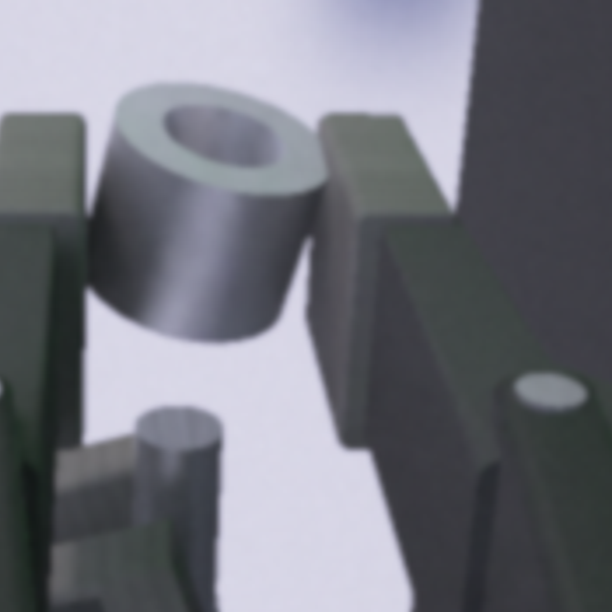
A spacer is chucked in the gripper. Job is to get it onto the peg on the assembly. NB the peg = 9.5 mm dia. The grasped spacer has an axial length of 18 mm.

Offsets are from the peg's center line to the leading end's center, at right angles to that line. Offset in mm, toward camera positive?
-5.0 mm

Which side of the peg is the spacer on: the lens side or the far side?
the far side

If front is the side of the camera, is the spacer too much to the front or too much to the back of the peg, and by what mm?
Too much to the back, 5.0 mm.

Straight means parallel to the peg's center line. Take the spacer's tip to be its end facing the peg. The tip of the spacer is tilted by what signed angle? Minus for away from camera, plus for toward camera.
-7°

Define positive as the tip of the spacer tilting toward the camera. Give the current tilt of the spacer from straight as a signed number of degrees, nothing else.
-7

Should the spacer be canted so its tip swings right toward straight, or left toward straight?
Right

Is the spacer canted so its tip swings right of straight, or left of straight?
Left
